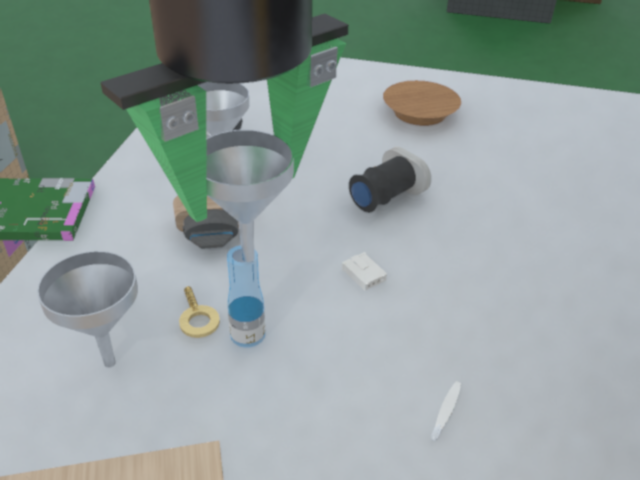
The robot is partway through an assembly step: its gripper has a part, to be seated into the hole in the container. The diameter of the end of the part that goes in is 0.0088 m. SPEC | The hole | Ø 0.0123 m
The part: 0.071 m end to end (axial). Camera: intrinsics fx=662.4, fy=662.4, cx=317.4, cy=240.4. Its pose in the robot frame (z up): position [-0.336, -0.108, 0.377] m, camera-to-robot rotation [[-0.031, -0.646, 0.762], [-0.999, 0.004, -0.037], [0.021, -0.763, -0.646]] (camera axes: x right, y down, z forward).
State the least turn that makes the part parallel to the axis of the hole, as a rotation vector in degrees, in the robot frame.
[0, 0, 0]
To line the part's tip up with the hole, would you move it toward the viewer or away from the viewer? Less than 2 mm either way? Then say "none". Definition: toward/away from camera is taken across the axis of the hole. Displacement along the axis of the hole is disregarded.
Away
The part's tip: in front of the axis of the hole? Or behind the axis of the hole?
In front
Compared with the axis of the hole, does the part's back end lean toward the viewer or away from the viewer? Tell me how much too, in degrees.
0 deg
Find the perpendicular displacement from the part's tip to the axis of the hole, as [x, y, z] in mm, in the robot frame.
[4.1, 3.9, 0.0]
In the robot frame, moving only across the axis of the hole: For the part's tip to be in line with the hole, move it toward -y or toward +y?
+y
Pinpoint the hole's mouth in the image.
(242, 255)
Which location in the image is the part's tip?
(248, 258)
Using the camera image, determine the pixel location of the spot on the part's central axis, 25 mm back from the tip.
(246, 225)
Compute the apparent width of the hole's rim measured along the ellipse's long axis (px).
21
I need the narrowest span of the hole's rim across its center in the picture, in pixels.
14
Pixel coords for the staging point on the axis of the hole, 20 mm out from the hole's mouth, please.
(240, 229)
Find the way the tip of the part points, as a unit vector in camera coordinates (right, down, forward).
[-0.02, 0.76, 0.65]
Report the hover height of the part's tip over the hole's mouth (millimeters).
1
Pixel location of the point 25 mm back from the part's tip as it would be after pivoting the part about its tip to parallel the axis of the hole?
(246, 225)
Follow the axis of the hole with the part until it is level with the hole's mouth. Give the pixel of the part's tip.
(248, 259)
